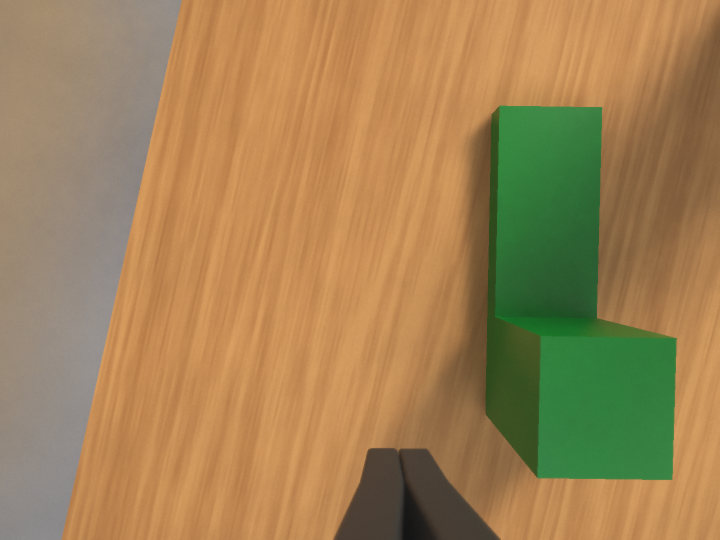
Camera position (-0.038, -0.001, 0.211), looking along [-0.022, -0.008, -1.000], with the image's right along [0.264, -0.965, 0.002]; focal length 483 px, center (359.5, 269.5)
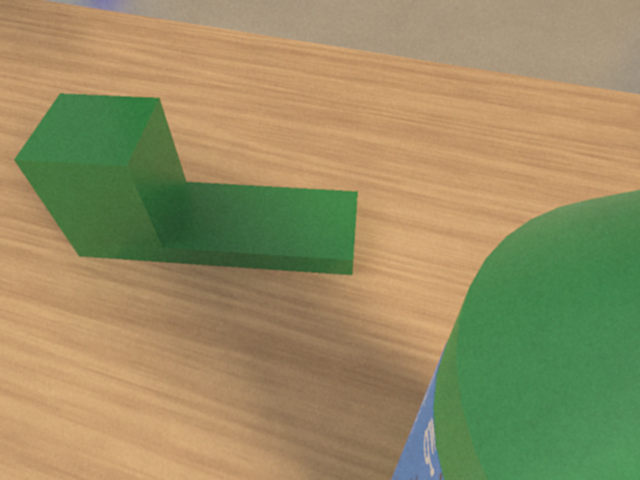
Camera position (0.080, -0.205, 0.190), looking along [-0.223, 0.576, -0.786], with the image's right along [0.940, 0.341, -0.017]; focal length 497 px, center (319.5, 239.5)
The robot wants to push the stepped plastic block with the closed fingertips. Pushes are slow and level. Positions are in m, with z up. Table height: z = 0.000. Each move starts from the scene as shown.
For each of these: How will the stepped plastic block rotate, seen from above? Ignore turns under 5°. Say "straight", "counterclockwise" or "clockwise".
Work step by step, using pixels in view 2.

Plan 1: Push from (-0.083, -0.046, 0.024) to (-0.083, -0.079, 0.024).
Center of mass: (159, 194)
Path: (134, 128) to (95, 170)
Looking along the push, its line passes 0.038 m right of the center of mass.
Pushing on the right turns it counterclockwise.
Answer: counterclockwise

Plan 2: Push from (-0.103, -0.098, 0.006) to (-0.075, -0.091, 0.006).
Center of mass: (159, 194)
Path: (52, 212) to (109, 216)
The line of the push goes through the center of mass.
That leaves almost no lever to turn it.
Answer: straight

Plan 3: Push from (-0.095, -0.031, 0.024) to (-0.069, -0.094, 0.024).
Center of mass: (159, 194)
Path: (131, 105) to (102, 198)
Looking along the push, its line passes 0.026 m right of the center of mass.
Pushing on the right turns it counterclockwise.
Answer: counterclockwise

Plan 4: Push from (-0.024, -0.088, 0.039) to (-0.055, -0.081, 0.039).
Center of mass: (159, 194)
Path: (187, 189) to (134, 164)
The line of the push goes through the center of mass.
That leaves almost no lever to turn it.
Answer: straight

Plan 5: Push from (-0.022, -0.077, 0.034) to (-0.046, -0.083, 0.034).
Center of mass: (159, 194)
Path: (207, 181) to (151, 178)
The line of the push goes through the center of mass.
That leaves almost no lever to turn it.
Answer: straight
